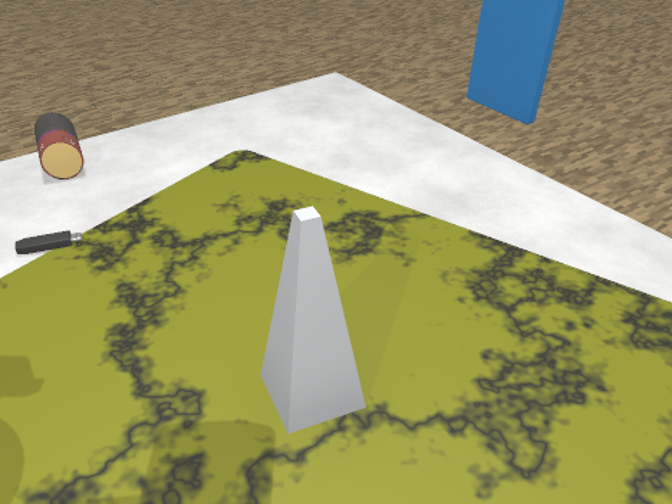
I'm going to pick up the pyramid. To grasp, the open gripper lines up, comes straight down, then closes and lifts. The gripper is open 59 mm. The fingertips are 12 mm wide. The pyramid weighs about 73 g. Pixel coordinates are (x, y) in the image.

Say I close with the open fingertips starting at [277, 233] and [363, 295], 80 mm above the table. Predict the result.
It's held firmly, and lifts cleanly.
